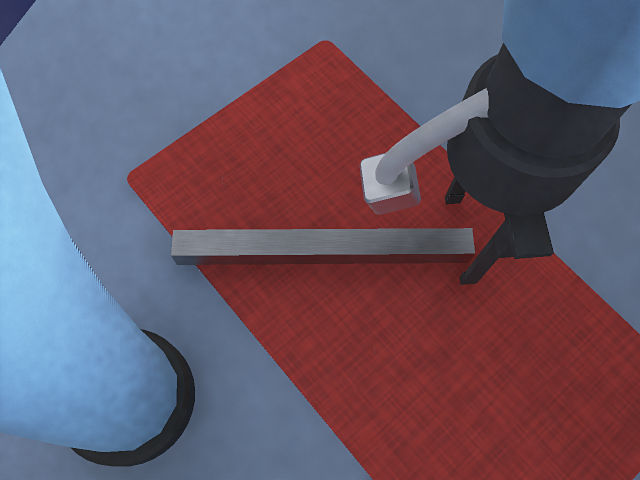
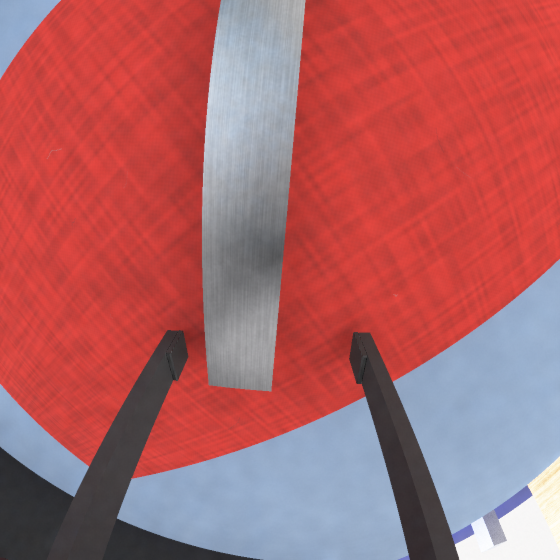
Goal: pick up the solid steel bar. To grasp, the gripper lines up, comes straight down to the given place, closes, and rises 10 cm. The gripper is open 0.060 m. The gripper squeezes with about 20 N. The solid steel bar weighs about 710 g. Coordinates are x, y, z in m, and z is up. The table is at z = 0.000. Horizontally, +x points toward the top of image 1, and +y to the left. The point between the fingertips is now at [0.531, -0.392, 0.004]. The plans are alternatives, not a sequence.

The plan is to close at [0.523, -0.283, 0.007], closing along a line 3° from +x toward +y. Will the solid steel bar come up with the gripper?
Yes

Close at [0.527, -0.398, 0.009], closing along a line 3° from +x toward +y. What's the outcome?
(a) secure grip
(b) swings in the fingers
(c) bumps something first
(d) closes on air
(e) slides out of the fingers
b

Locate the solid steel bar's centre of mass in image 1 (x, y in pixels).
[323, 246]

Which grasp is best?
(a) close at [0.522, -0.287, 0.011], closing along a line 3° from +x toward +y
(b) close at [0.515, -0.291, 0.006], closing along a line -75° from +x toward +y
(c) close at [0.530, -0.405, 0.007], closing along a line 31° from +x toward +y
(a)

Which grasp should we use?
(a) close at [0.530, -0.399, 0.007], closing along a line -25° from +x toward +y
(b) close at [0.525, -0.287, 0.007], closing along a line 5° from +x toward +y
(b)

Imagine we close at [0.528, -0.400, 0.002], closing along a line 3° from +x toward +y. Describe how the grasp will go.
It swings in the fingers, since they grip too far from its center of mass.

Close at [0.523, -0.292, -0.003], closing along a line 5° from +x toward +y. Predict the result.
A finger hits the table on the way in.

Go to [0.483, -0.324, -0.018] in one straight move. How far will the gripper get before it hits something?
About 0.015 m

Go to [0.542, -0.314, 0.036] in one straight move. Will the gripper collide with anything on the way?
No

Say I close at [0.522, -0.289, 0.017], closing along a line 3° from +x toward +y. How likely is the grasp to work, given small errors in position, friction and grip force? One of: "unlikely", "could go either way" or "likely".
could go either way

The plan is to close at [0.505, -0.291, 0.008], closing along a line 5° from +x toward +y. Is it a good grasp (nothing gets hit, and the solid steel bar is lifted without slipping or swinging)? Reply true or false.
true

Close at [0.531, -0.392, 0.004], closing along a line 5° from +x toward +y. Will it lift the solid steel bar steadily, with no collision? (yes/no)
no
